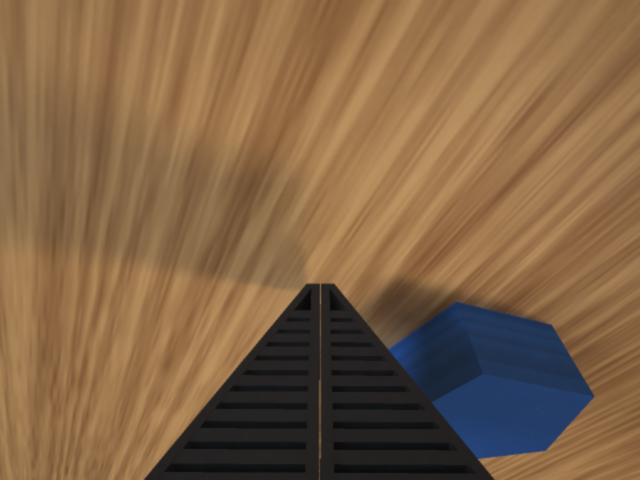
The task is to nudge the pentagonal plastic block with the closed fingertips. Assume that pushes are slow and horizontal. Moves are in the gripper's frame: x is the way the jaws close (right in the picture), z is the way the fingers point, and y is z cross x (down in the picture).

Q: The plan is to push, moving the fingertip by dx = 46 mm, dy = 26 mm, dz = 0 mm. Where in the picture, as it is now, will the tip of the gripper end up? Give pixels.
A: [457, 356]

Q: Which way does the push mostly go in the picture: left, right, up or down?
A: right

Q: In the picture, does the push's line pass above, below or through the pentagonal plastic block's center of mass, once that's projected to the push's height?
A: Above it

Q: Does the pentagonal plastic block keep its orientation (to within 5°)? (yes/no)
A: no
